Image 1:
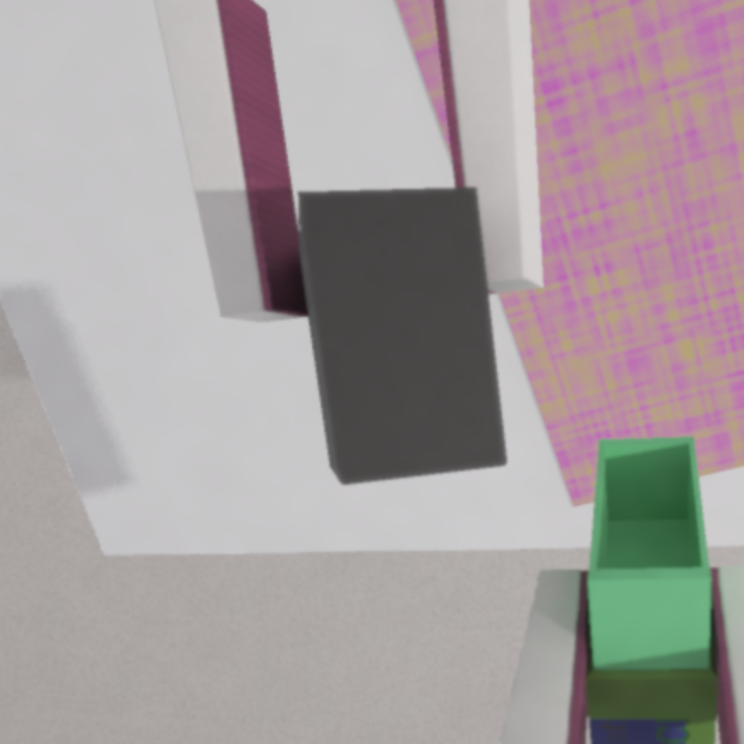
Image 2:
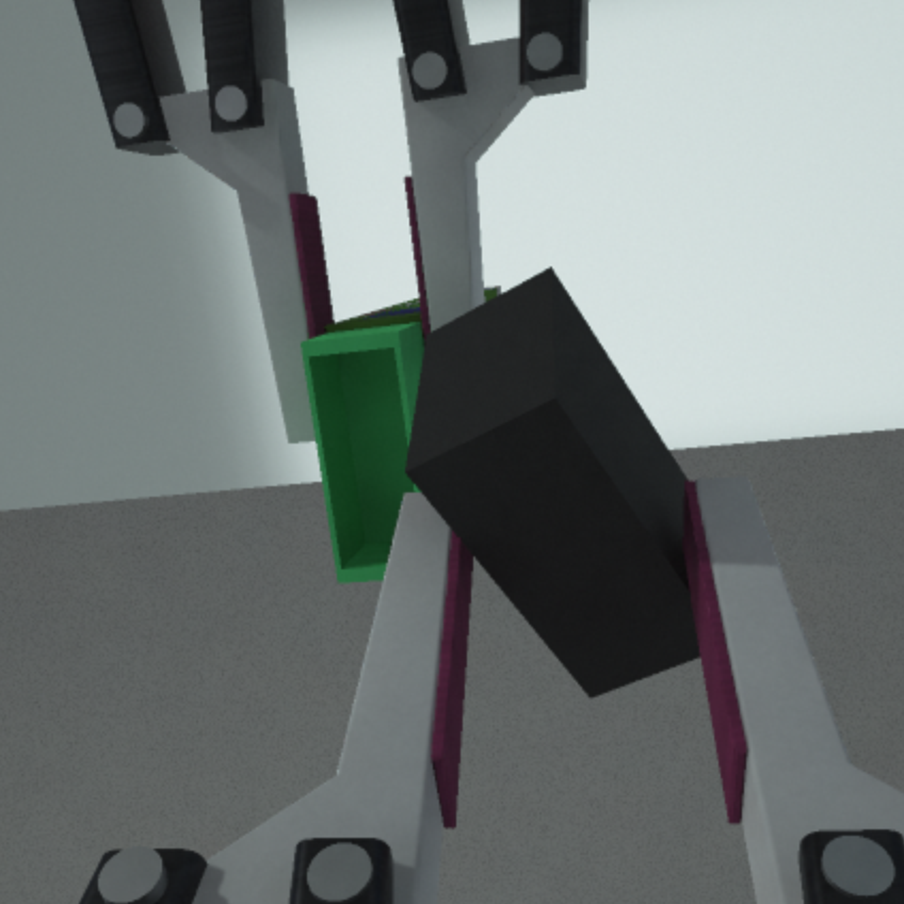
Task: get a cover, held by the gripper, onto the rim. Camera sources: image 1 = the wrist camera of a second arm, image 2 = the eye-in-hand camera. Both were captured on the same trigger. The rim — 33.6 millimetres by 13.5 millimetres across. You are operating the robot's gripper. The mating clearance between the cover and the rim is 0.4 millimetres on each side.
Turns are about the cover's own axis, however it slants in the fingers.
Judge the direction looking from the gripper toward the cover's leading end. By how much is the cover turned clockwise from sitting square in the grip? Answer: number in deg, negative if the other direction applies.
-27
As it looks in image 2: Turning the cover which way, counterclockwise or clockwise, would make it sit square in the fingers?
clockwise
